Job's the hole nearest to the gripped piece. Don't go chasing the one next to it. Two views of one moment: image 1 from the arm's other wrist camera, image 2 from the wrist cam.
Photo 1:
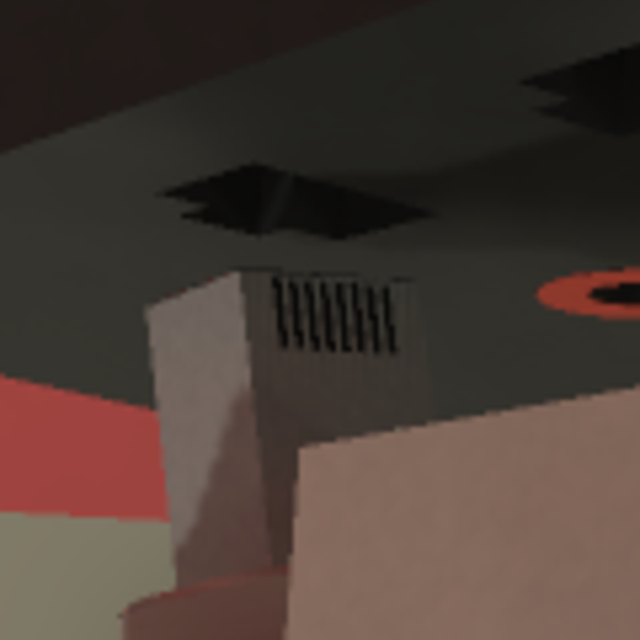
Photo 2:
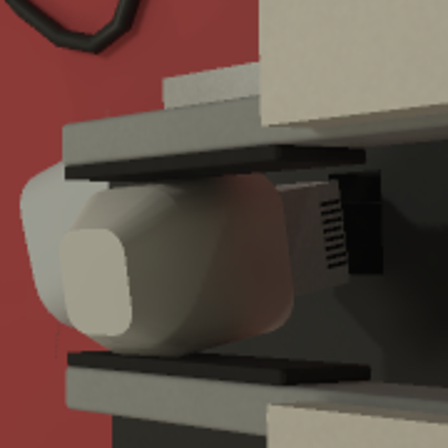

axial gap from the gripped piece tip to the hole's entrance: 3.9 mm
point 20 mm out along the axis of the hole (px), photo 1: (267, 604)
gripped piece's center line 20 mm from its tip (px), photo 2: (204, 257)
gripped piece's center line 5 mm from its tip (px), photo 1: (292, 388)
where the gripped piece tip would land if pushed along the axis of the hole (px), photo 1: (287, 214)
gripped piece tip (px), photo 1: (281, 290)
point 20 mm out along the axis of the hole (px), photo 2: (226, 221)
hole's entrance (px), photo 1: (297, 203)
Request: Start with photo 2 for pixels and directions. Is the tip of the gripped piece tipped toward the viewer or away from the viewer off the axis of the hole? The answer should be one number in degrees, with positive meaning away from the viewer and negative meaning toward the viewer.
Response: 6
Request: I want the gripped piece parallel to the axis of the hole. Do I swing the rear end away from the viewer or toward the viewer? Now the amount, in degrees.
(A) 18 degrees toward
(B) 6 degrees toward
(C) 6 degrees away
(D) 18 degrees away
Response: C
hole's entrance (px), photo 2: (355, 223)
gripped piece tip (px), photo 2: (318, 232)
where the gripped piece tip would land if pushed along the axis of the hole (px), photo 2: (342, 232)
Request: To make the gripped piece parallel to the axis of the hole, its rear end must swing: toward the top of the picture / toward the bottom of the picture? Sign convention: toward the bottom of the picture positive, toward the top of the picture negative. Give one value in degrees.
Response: -8
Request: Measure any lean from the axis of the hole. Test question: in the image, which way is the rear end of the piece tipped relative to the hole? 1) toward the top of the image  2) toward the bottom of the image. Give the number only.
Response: 2
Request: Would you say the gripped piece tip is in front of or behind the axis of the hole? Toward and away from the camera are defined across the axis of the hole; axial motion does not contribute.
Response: behind
